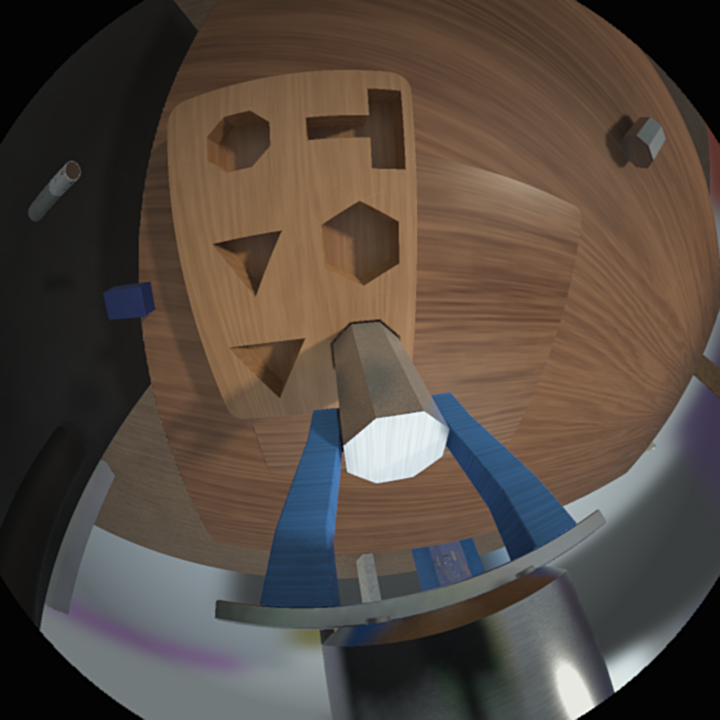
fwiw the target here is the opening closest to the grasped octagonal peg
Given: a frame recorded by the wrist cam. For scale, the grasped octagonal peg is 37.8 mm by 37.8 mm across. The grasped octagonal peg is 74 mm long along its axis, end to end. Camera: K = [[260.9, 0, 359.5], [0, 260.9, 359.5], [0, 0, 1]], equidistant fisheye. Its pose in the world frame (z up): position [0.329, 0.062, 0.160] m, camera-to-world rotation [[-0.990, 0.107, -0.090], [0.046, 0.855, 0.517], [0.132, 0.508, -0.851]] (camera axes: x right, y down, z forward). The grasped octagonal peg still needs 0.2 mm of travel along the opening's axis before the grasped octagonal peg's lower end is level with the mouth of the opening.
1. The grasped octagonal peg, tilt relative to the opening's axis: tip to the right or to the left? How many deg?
0.0 degrees
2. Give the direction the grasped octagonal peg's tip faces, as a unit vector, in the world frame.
[0.00, 0.00, -1.00]
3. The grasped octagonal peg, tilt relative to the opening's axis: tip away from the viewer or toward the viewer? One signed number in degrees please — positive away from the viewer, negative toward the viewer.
0.0
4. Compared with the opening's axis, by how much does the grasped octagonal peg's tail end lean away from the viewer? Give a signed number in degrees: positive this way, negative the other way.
0.0
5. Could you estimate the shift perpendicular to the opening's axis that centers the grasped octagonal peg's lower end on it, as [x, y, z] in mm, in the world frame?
[0.0, 0.1, 0.0]
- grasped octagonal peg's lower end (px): (366, 352)
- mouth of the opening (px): (366, 352)
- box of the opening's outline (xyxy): [332, 320, 398, 380]
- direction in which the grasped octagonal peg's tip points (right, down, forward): [-0.13, -0.51, 0.85]
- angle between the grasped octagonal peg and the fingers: 0.0 degrees
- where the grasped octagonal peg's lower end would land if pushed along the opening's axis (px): (366, 352)
